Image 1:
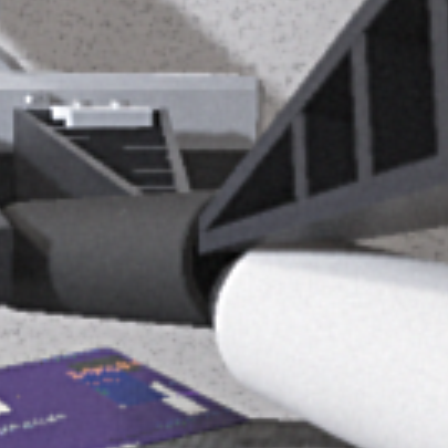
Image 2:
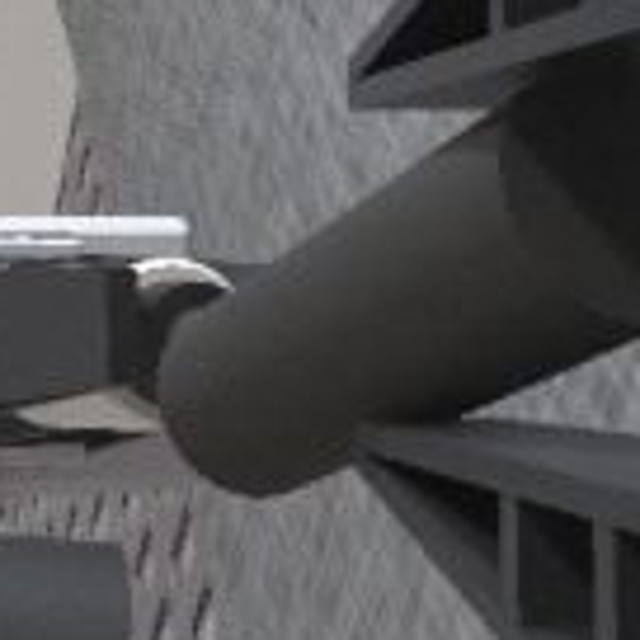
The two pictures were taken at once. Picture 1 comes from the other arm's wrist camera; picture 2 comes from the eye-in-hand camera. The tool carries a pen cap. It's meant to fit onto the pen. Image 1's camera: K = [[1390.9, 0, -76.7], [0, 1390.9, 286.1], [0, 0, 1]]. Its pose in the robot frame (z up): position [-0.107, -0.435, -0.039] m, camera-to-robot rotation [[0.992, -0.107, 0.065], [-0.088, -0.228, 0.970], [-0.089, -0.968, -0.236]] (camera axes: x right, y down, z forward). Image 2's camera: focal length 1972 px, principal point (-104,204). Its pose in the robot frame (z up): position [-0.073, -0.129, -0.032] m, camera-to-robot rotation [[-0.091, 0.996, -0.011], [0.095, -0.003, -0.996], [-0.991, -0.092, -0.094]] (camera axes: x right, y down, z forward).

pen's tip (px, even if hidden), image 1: (240,298)
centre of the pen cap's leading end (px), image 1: (239,260)
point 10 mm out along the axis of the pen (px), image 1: (204,284)
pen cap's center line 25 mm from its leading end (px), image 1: (120,258)
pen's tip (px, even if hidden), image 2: (219,340)
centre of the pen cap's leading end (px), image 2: (247,400)
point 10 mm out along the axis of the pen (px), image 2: (261,336)
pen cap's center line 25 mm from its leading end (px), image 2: (403,313)
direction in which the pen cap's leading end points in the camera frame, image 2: [-0.27, 0.33, 0.90]
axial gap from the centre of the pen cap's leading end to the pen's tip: 1.25 cm
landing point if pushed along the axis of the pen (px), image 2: (196,400)
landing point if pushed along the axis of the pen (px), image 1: (288,274)

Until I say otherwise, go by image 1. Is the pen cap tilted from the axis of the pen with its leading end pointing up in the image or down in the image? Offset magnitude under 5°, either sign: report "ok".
up

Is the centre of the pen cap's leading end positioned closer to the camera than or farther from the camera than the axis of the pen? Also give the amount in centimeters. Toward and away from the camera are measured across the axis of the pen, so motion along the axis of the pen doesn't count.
0.42 cm farther

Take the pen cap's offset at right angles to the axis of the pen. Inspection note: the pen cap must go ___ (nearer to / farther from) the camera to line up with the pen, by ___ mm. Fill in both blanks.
Nearer to, 4.2 mm

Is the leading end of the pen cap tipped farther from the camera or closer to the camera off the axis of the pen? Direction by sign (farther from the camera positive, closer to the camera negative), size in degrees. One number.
11

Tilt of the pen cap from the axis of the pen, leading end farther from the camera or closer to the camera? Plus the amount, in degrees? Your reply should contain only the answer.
11° farther

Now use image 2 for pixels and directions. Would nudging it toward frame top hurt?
No
